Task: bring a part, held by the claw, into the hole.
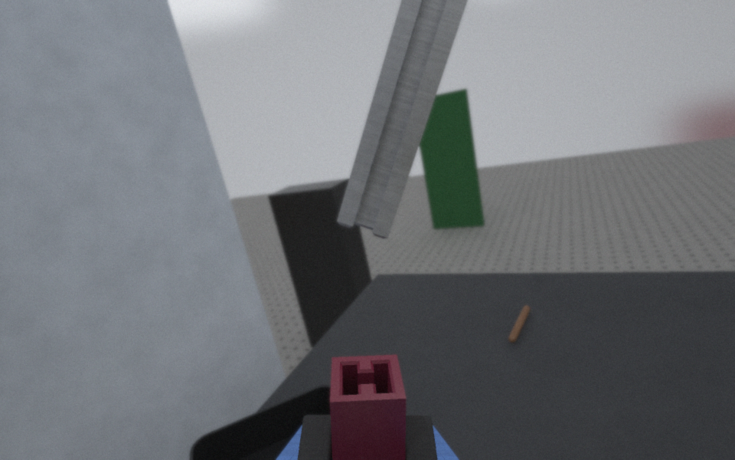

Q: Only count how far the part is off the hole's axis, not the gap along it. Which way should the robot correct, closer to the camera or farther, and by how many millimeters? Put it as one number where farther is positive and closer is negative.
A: -3.9 mm

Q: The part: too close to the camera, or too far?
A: Too far

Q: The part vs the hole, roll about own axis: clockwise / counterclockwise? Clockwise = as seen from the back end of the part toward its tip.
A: Clockwise

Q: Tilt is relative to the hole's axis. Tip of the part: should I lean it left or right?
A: Right.

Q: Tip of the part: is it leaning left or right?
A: Left.
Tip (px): (364, 225)
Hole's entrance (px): (366, 376)
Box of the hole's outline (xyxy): [342, 361, 392, 392]
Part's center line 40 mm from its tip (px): (420, 48)
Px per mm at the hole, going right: 4.0
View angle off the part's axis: 74°
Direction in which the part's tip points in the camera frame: [-0.29, 0.91, 0.29]
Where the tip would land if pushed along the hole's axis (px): (366, 366)
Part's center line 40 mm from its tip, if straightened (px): (361, 39)
